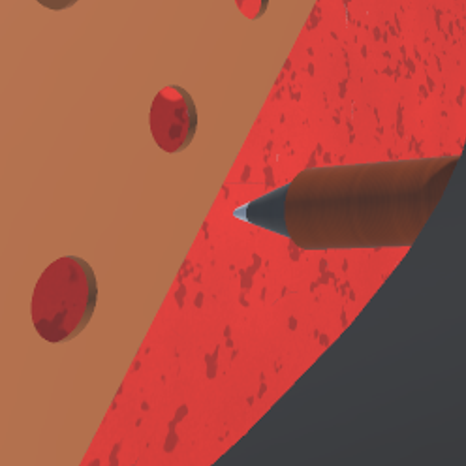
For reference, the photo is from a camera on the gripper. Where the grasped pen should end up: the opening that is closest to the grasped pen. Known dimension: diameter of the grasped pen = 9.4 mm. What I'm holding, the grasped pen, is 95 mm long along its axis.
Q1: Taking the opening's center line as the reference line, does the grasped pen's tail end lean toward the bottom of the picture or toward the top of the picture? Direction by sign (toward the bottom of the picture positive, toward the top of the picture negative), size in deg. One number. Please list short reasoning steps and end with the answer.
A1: Leading end at x=236, y=213
20 mm back along its center line: x=366, y=205
If it were straight, that would be at x=374, y=200
The difference has a component of 4.3 px toward the bottom of the picture
At about 8.93 px/mm, that's 4.3 / 8.93 = 0.5 mm
Its tail end leans asin(0.5 / 20) = 1° that way, so its leading end points toward the top of the picture
Answer: 1
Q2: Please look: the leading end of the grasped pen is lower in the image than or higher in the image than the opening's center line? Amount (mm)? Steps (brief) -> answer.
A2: Leading end at x=236, y=213, opening at x=65, y=298
Gap along the axis ≈ 25.3 mm
Pushed straight in, it lands at x=82, y=227
Its miss has a component of 71.1 px toward the top of the picture
Scale that way ≈ 8.07 px/mm
Offset = 71.1 / 8.07 = 8.8 mm
Answer: 8.8 mm higher
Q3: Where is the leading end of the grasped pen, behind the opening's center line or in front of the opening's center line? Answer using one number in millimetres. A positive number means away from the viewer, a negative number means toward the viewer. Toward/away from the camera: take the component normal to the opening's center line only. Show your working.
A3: Leading end at x=236, y=213, opening at x=65, y=298
Gap along the axis ≈ 25.3 mm
Pushed straight in, it lands at x=82, y=227
Its miss has a component of 11.3 px away from the viewer
Scale that way ≈ 6.11 px/mm
Offset = 11.3 / 6.11 = 1.8 mm
Answer: 1.8
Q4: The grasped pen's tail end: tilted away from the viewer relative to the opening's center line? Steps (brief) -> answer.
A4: Leading end at x=236, y=213
20 mm back along its center line: x=366, y=205
If it were straight, that would be at x=374, y=200
The difference has a component of 7.9 px toward the viewer
At about 4.42 px/mm, that's 7.9 / 4.42 = 1.8 mm
Its tail end leans asin(1.8 / 20) = 5° that way, so its leading end points away from the viewer
Answer: No
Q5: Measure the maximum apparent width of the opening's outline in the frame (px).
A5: 89
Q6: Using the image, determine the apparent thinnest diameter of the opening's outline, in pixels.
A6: 63
